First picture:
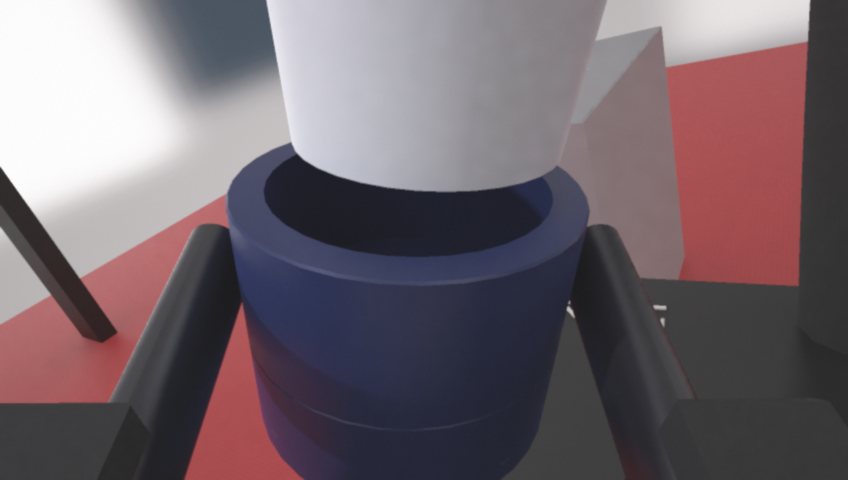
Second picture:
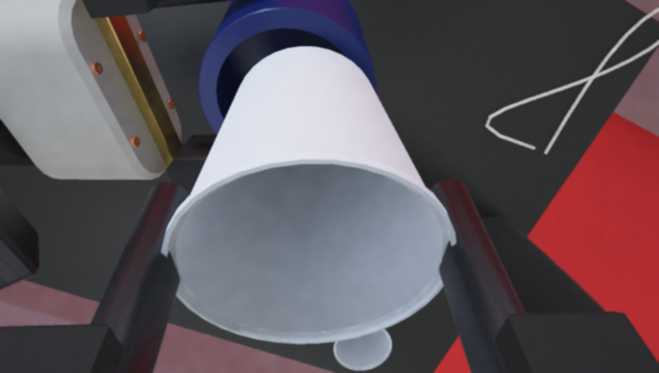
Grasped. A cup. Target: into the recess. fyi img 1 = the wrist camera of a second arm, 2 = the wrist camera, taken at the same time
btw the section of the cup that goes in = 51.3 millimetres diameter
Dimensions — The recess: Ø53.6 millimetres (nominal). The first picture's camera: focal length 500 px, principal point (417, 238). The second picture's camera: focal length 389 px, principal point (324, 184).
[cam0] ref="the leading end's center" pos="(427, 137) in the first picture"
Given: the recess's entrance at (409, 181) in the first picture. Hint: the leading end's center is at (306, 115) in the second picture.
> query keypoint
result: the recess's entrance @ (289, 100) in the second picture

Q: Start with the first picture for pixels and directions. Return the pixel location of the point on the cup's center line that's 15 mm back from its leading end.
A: (431, 56)
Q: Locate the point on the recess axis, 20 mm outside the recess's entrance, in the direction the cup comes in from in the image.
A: (413, 73)
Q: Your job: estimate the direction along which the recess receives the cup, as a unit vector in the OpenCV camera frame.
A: [-0.04, 0.86, 0.51]
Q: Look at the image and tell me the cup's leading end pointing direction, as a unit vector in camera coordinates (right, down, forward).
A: [-0.04, 0.87, 0.49]
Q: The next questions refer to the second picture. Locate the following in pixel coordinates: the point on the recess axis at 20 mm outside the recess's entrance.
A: (287, 129)
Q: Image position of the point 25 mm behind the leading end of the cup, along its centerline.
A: (308, 156)
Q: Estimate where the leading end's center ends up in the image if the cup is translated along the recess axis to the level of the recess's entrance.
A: (306, 106)
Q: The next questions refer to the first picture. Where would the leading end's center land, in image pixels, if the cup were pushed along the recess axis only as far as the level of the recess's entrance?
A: (425, 169)
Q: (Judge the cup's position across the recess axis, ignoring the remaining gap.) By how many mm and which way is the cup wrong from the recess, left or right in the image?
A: 3.1 mm right
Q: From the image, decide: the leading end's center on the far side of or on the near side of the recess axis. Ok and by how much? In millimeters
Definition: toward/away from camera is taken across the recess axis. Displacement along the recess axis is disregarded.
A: 6.3 mm to the far side
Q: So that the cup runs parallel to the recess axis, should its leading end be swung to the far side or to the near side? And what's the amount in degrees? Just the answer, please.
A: 1° to the far side
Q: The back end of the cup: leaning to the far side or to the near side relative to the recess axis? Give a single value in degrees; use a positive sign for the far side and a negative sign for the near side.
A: 1
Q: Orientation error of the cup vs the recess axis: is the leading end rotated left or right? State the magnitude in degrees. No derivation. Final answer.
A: 0°
